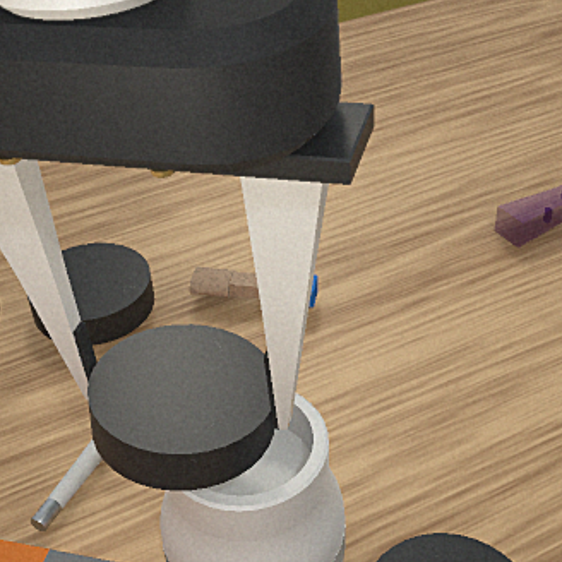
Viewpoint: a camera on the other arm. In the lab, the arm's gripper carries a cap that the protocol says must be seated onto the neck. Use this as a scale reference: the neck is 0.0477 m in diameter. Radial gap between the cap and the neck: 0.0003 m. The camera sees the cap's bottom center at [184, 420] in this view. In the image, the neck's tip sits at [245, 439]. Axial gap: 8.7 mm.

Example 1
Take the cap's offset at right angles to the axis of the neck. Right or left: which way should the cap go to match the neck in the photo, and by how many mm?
Right, 16.2 mm
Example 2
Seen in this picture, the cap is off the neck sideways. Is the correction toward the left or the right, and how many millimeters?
Toward the right, 16.2 mm
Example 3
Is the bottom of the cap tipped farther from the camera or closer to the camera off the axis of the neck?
closer
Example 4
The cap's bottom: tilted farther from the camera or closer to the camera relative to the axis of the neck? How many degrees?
2° closer
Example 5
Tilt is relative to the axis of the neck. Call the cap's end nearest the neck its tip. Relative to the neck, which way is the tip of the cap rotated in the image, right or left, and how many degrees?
Left, 5 degrees
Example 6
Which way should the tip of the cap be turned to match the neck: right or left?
Right
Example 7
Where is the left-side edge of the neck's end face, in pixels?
[165, 452]
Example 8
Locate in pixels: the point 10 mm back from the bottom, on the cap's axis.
[183, 394]
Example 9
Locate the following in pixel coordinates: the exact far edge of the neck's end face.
[235, 383]
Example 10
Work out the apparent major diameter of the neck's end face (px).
160
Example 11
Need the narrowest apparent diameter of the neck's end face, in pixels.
122
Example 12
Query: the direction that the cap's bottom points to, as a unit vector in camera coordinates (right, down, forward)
[-0.06, 0.80, 0.60]
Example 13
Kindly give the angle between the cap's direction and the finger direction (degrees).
8
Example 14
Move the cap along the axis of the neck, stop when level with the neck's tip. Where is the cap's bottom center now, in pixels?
[187, 441]
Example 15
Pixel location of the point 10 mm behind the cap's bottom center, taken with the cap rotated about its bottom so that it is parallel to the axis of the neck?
[180, 396]
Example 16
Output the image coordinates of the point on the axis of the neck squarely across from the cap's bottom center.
[243, 419]
